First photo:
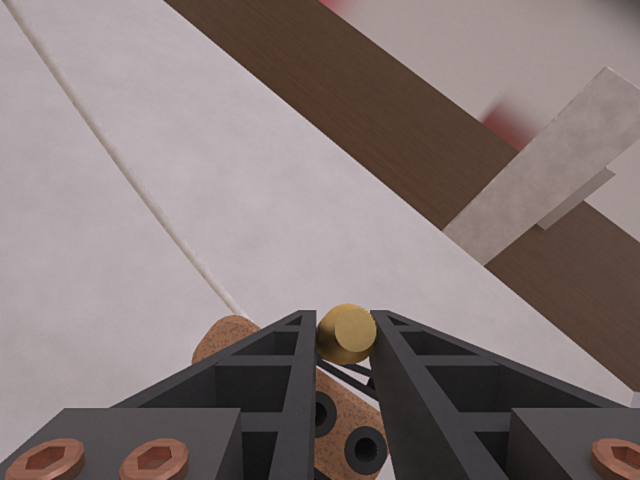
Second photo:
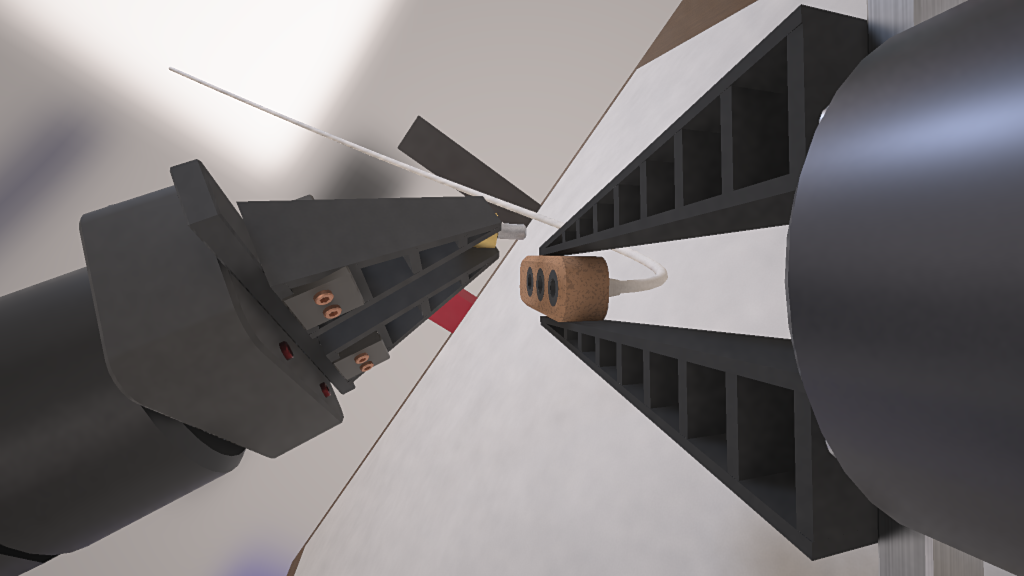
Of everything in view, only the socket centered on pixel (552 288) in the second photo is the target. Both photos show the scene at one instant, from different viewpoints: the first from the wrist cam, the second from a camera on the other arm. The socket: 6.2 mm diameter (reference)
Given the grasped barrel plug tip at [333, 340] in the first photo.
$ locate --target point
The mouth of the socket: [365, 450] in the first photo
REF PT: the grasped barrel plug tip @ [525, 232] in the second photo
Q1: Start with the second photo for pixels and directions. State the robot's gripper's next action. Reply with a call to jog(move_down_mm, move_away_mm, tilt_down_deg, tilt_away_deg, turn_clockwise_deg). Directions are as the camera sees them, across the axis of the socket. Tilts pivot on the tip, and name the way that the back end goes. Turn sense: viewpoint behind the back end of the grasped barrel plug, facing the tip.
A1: jog(18.6, -22.7, 2, -1, 0)
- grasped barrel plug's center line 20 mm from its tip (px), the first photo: [345, 334]
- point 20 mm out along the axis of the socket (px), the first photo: [386, 476]
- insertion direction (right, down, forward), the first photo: [-0.09, 0.28, 0.96]
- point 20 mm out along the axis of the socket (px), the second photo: [489, 288]
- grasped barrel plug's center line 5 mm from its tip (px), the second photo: [511, 231]
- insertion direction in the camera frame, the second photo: [0.98, -0.01, 0.20]
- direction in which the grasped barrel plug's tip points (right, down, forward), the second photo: [0.98, 0.04, 0.18]
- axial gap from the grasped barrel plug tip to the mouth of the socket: 3.9 mm
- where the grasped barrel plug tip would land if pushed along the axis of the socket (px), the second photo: [536, 232]
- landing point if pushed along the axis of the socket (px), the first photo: [331, 340]
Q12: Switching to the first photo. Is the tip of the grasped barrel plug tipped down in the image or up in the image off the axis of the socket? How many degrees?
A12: 3° down
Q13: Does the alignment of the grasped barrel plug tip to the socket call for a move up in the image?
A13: no
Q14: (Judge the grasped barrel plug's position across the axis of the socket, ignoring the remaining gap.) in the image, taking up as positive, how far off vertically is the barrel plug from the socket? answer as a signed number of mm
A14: +28.0 mm
